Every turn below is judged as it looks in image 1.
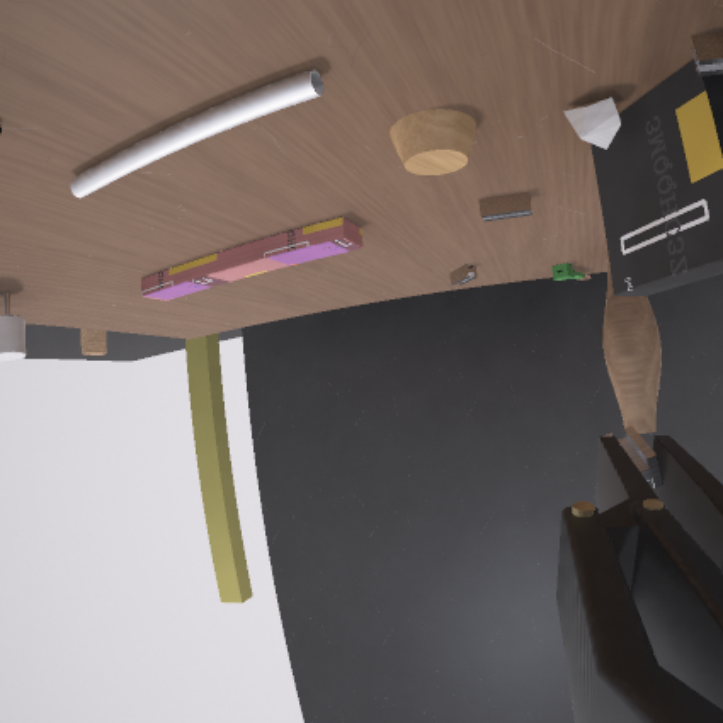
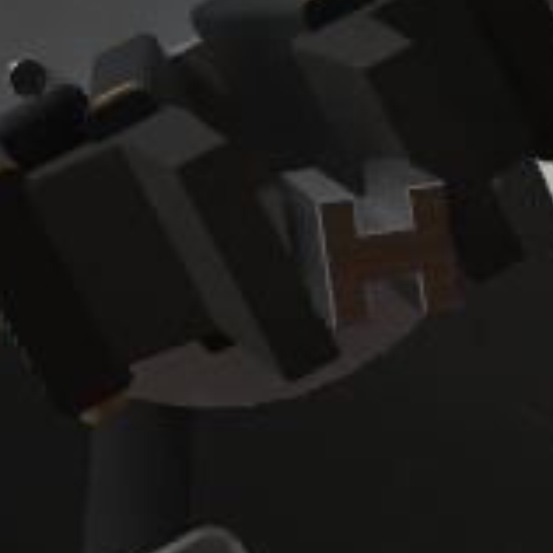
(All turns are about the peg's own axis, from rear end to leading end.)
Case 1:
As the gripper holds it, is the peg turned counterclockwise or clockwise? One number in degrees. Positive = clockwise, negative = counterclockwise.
-19
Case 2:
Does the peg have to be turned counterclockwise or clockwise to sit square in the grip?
Clockwise
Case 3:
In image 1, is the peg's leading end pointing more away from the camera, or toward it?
Away
